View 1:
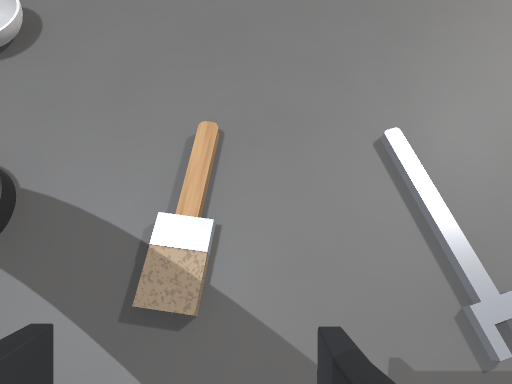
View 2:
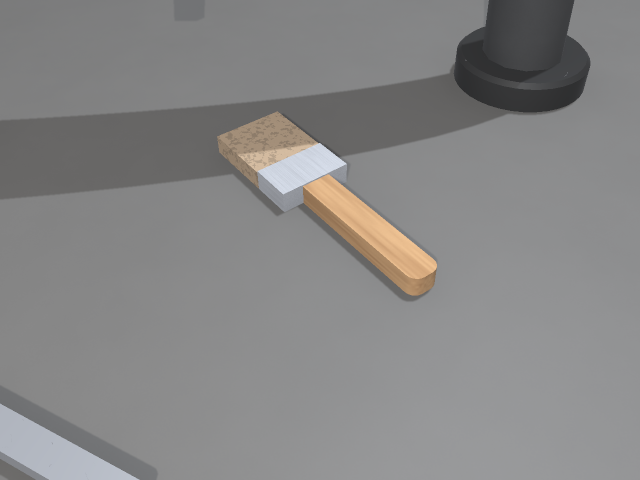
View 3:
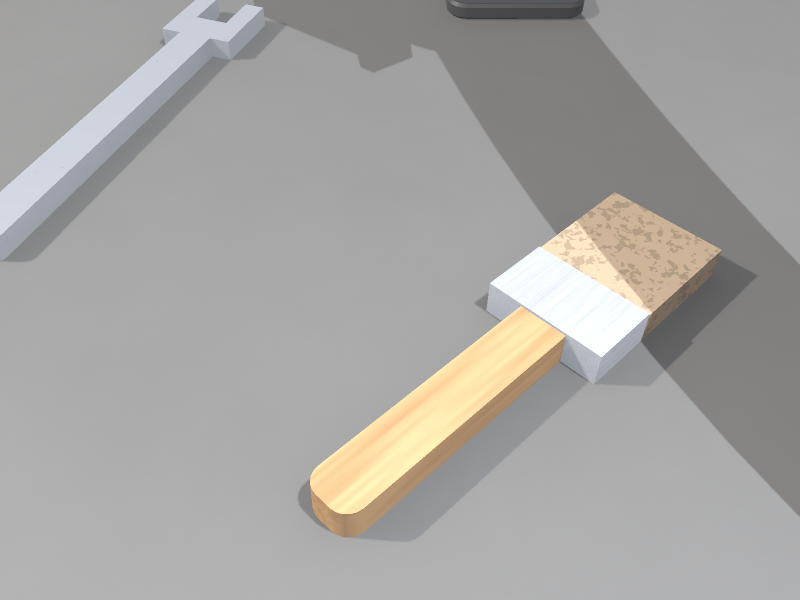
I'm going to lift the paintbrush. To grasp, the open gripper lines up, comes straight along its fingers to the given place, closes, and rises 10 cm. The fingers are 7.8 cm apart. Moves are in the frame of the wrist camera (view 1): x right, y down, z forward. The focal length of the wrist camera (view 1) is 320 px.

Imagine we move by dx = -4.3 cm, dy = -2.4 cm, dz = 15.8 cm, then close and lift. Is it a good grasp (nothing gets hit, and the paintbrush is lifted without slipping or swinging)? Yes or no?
Yes
